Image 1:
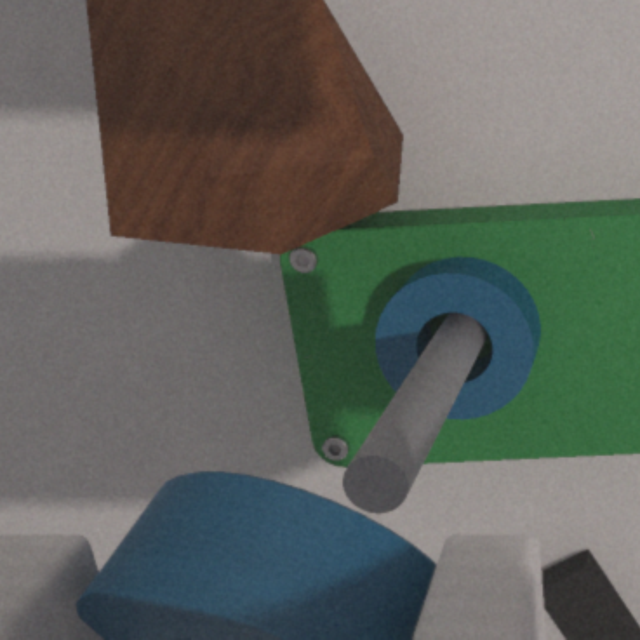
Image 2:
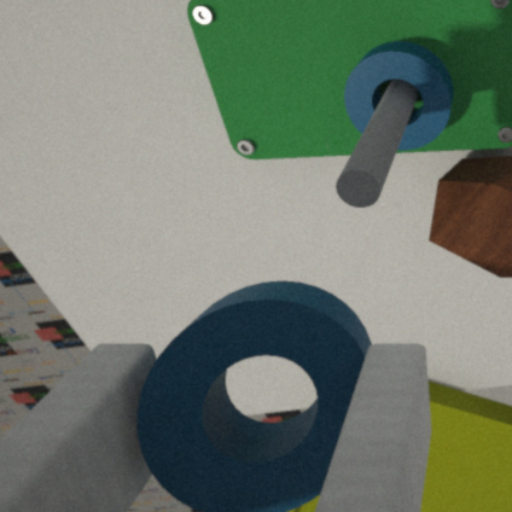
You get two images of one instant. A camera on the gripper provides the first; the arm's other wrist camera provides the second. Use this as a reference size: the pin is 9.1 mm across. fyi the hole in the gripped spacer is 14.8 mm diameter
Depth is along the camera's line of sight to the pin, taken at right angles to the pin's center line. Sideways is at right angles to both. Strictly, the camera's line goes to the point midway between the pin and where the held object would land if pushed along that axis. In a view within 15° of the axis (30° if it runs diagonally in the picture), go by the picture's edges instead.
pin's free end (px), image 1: [375, 484]
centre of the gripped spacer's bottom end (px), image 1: [314, 560]
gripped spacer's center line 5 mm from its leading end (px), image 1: [285, 612]
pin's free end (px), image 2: [358, 189]
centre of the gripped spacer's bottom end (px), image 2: [276, 375]
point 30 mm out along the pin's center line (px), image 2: [310, 293]
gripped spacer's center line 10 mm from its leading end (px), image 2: [262, 406]
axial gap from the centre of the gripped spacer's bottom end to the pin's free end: 34.0 mm
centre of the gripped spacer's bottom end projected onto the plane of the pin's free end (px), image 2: [336, 242]
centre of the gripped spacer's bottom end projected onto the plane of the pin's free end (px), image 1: [414, 395]

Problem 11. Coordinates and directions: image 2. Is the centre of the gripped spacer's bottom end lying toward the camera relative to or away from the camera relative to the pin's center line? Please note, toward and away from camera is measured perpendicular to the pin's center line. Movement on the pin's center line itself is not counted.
away

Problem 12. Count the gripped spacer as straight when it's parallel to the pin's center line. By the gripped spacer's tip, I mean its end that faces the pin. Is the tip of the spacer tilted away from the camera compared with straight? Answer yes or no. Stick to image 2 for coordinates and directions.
yes

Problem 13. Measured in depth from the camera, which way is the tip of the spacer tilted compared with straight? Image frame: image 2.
Away from the camera
